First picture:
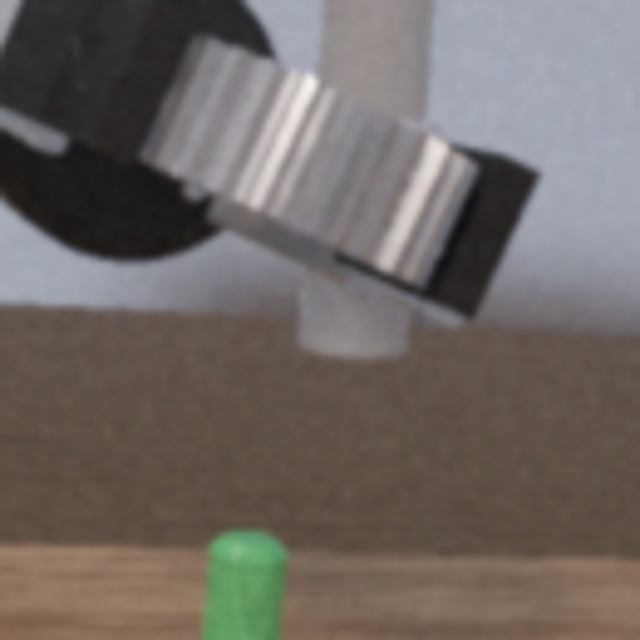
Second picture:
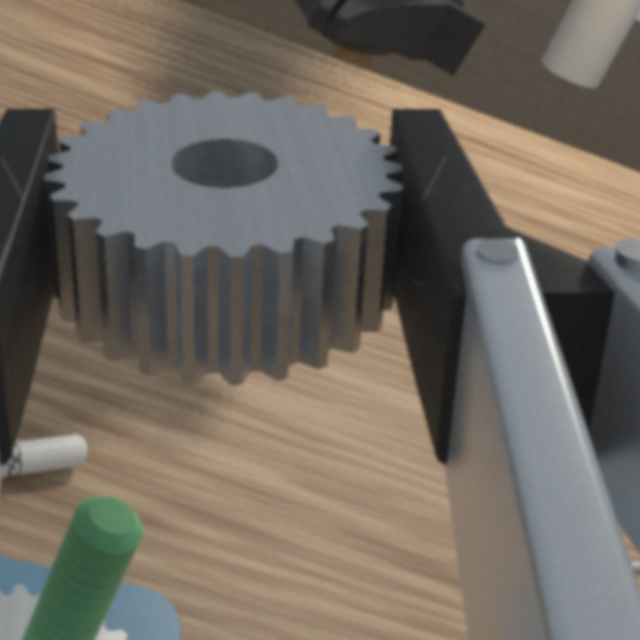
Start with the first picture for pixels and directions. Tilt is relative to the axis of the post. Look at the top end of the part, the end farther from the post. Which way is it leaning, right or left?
Right

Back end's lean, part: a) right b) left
a

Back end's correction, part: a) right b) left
b

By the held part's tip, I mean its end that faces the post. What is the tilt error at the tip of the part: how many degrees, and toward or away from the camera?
7° toward the camera

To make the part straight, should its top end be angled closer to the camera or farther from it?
It should be angled closer to the camera.

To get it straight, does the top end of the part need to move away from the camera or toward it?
Toward

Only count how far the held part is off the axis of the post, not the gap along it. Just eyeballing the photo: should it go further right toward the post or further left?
It should go further right.

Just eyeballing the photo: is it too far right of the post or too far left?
It's too far left.
